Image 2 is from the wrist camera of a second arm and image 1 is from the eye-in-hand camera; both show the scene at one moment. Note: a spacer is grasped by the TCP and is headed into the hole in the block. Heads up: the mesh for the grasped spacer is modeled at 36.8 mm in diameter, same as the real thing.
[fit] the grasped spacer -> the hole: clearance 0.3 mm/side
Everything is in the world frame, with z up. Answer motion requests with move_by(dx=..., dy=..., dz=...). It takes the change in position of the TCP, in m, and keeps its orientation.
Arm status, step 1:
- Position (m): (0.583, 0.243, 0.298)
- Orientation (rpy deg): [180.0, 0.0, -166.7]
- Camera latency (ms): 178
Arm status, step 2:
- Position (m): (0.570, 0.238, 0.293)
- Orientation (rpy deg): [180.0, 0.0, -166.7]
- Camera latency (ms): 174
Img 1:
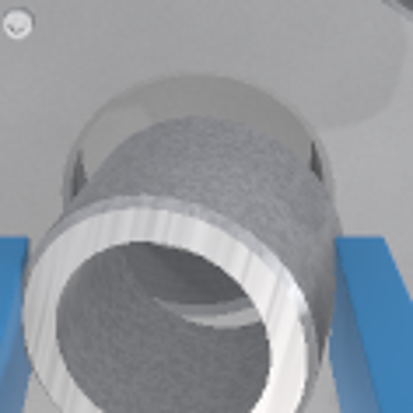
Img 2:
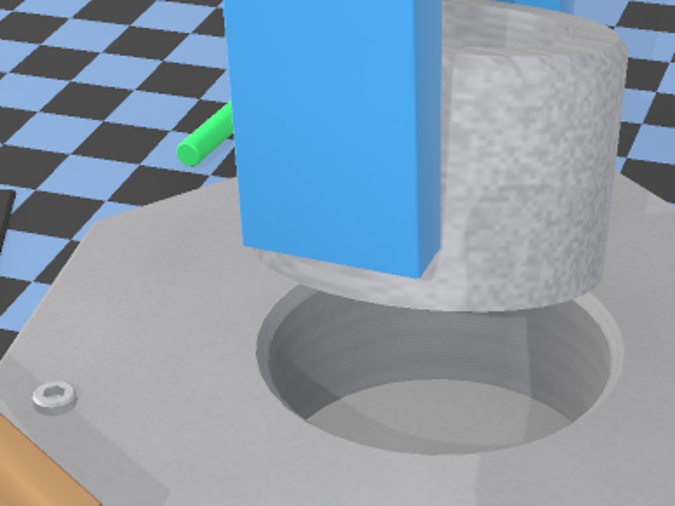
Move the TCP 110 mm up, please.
move_by(dx=0.000, dy=0.000, dz=0.110)

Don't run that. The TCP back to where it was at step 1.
move_by(dx=0.013, dy=0.005, dz=0.005)

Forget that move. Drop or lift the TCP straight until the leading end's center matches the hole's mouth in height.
move_by(dx=0.000, dy=0.000, dz=-0.012)
